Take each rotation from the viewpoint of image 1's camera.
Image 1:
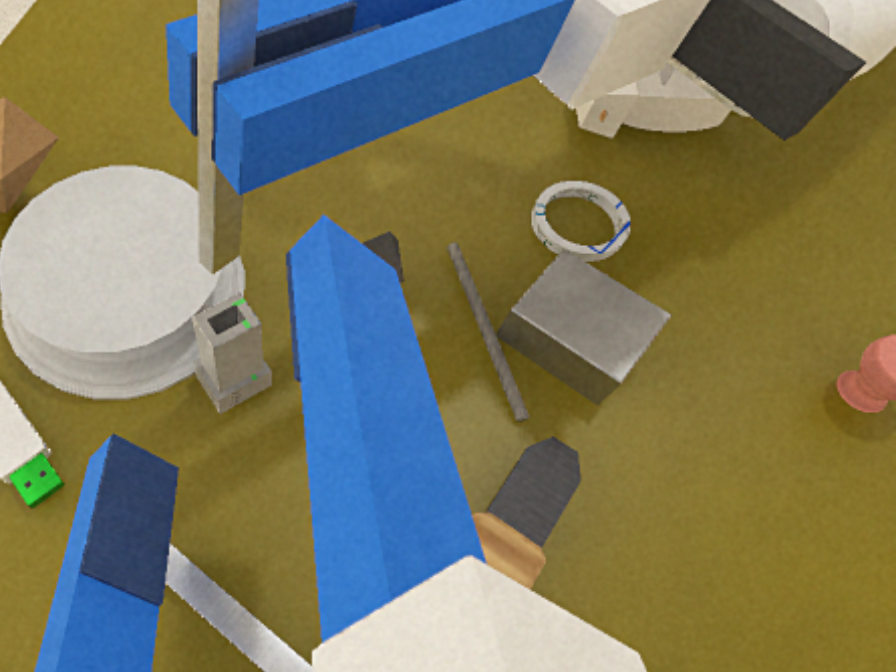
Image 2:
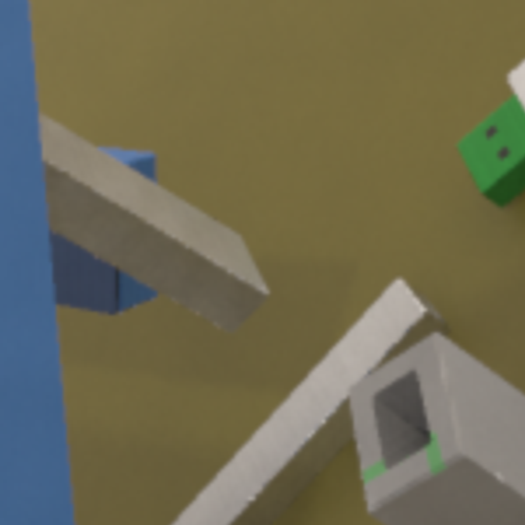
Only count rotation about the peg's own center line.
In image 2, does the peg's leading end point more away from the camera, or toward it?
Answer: away
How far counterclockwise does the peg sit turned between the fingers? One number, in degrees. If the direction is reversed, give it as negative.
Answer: 13
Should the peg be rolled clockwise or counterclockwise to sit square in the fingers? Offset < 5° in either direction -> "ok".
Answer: clockwise
